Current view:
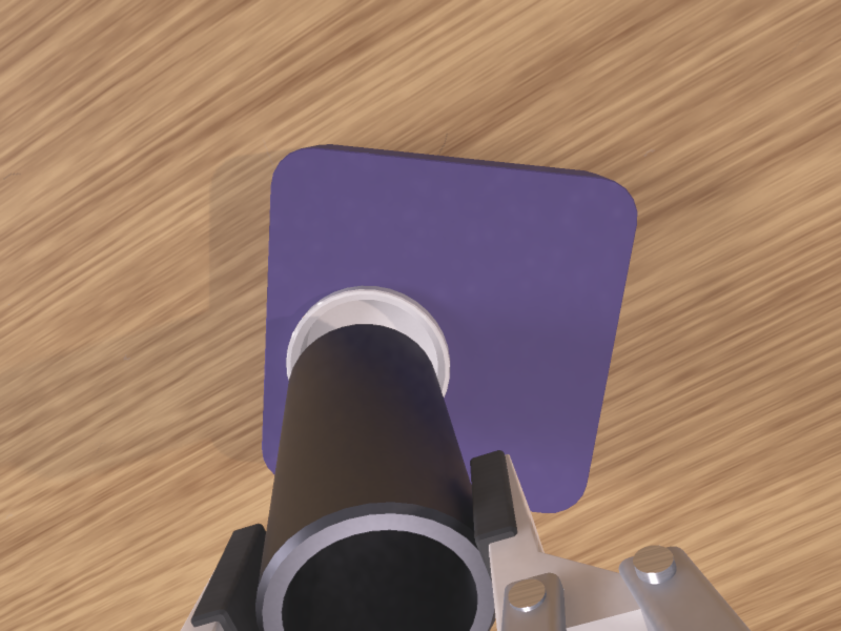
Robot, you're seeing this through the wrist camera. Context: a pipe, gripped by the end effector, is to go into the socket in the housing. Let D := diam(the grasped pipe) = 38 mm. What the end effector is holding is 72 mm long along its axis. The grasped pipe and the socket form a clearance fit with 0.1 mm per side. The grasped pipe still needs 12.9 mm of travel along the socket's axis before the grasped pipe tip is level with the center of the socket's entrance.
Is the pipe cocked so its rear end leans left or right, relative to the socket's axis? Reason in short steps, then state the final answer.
Tip at (363, 393)
50 mm back along its center line: (373, 518)
If it were straight, that would be at (327, 501)
The difference has a component of 49.3 px right
At about 5.45 px/mm, that's 49.3 / 5.45 = 9.0 mm
Its rear end leans asin(9.0 / 50) = 10° that way, so its tip points left
So: right

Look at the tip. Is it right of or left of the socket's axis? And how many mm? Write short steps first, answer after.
Tip at (363, 393), socket at (367, 369)
Gap along the axis ≈ 12.9 mm
Pushed straight in, it lands at (369, 374)
Its miss has a component of 4.0 px right
Scale that way ≈ 3.68 px/mm
Offset = 4.0 / 3.68 = 1.1 mm
So: right, 1.1 mm

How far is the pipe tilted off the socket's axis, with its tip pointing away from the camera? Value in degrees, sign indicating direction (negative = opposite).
-1

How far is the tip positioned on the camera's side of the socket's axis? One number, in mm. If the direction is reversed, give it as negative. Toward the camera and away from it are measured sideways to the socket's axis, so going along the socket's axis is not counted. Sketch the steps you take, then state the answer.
Tip at (363, 393), socket at (367, 369)
Gap along the axis ≈ 12.9 mm
Pushed straight in, it lands at (369, 374)
Its miss has a component of 4.2 px away from the camera
Scale that way ≈ 3.42 px/mm
Offset = 4.2 / 3.42 = 1.2 mm
So: -1.2
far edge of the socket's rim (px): (347, 429)
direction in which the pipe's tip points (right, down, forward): [-0.12, -0.35, 0.93]
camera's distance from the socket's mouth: 18.3 cm
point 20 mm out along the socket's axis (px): (357, 399)
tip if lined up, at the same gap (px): (361, 387)
